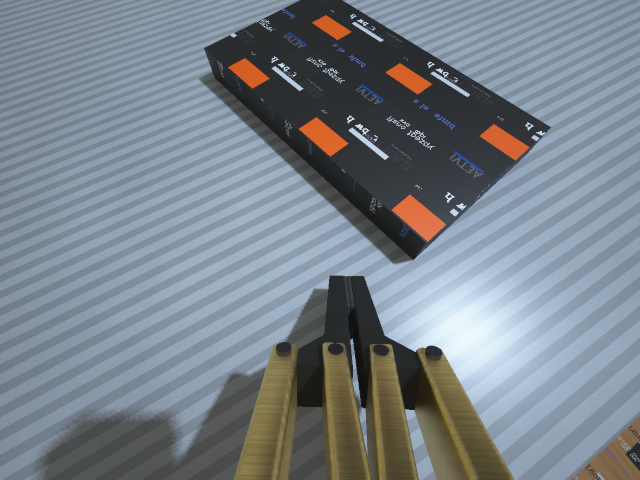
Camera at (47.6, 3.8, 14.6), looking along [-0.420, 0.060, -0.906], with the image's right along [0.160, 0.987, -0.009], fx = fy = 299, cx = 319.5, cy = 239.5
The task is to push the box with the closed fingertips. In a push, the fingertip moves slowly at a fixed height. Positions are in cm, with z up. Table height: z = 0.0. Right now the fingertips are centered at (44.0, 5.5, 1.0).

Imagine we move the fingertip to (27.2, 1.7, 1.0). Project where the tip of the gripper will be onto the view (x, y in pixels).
(245, 65)

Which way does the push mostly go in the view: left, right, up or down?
up

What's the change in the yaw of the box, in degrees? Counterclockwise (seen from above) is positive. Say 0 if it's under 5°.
-12

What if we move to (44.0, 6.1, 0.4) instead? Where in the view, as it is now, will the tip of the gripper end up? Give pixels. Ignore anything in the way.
(358, 291)

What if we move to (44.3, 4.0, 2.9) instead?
(313, 289)
